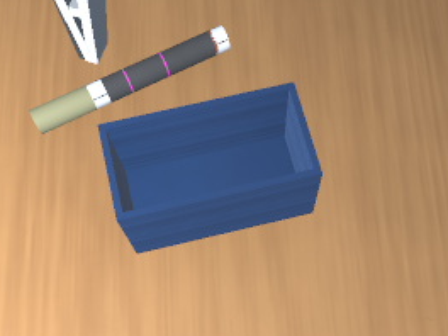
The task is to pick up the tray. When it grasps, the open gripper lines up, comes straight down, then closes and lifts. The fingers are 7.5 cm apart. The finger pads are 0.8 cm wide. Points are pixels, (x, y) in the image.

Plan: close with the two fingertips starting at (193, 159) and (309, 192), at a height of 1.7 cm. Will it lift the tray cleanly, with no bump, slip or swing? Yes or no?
No
